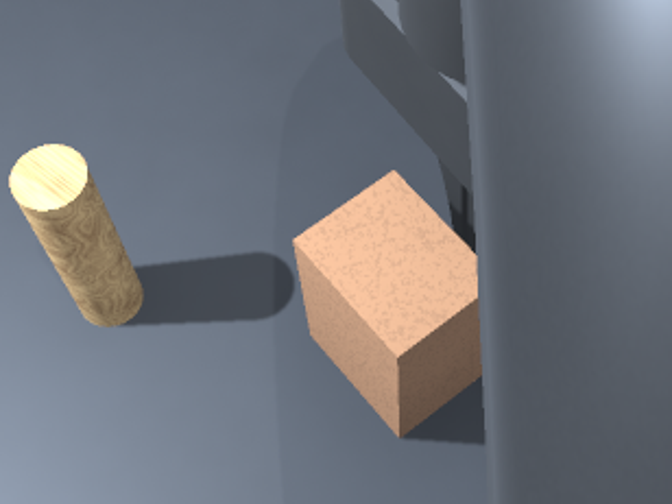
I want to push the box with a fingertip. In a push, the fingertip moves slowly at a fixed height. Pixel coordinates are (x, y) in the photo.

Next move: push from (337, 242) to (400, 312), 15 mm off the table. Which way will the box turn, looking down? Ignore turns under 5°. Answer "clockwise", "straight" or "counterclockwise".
clockwise
